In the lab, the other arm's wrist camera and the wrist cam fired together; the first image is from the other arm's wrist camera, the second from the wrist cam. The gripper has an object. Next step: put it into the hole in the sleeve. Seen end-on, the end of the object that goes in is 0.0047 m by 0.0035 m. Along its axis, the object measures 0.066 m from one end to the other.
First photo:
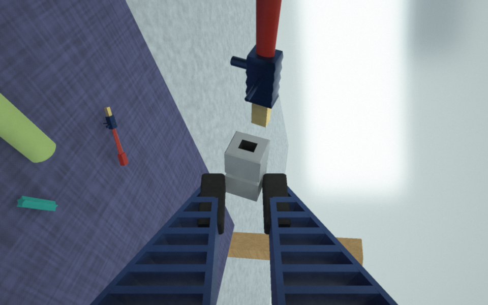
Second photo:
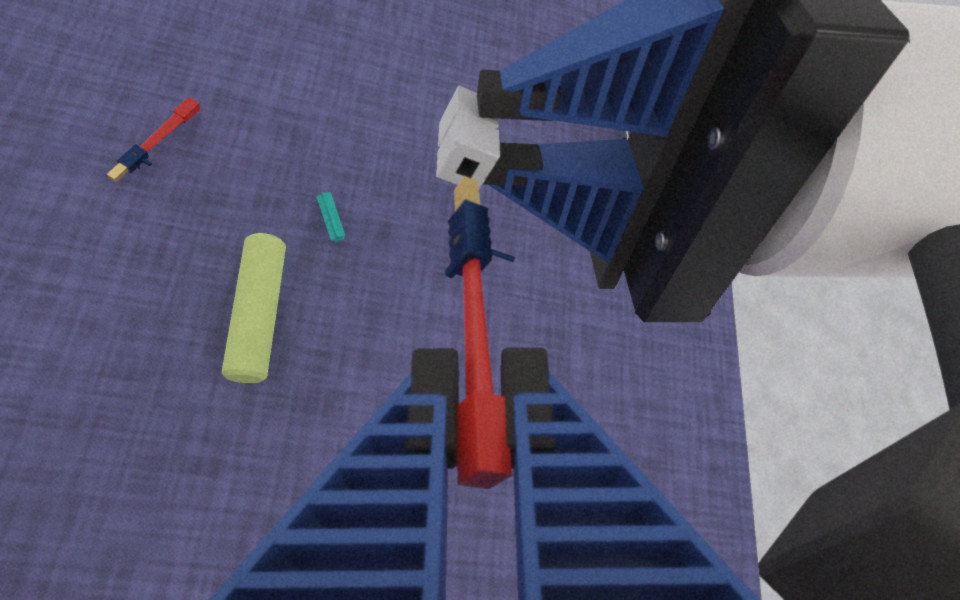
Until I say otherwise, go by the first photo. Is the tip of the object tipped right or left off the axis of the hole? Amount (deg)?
1.1° right
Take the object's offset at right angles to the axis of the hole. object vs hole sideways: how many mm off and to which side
3.4 mm, right
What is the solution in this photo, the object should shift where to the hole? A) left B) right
A
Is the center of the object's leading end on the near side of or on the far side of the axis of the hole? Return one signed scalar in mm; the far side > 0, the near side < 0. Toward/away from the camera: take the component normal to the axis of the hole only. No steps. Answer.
0.9
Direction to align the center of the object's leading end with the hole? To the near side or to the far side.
Near side
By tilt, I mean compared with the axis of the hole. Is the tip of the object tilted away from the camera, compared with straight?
Yes
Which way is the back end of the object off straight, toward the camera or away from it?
Toward the camera, by 3.1°.
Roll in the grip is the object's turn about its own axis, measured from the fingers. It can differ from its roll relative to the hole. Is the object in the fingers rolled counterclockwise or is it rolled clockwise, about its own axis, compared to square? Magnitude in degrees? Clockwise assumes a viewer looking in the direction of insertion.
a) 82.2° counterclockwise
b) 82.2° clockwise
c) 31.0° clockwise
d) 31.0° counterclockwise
c
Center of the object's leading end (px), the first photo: (260, 121)
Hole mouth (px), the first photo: (247, 145)
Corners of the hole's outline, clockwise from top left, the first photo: (242, 139), (257, 143), (253, 152), (237, 148)
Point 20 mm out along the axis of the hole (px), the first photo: (250, 96)
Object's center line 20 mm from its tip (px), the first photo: (264, 64)
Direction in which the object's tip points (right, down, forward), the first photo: [0.00, 0.62, 0.78]
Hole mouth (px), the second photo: (467, 167)
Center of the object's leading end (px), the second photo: (466, 185)
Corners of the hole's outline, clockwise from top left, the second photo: (464, 156), (480, 162), (470, 178), (454, 172)
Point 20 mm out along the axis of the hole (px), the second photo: (467, 228)
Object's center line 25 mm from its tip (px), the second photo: (471, 273)
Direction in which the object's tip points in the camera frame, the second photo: [-0.06, -0.81, 0.59]
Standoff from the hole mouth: 10.2 mm
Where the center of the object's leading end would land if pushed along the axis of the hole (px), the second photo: (466, 155)
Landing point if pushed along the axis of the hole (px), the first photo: (258, 144)
